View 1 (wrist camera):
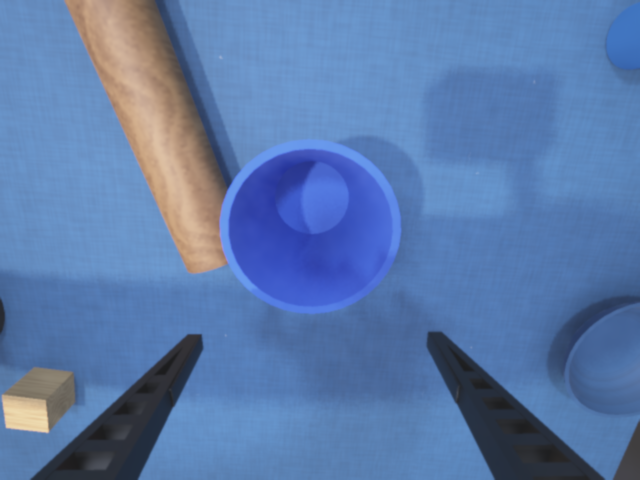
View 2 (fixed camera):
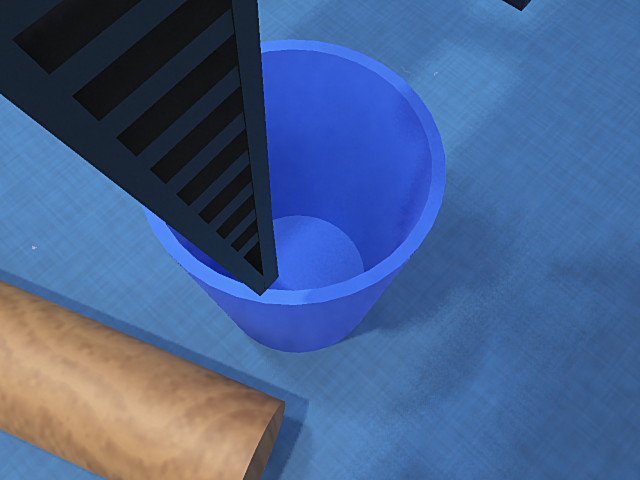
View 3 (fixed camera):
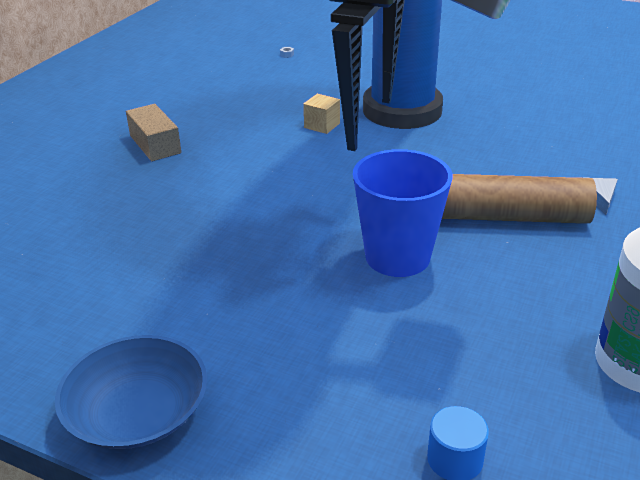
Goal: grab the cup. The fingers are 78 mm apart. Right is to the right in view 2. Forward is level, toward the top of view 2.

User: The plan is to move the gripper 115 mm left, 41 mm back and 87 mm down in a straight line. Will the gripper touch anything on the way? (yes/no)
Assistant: yes
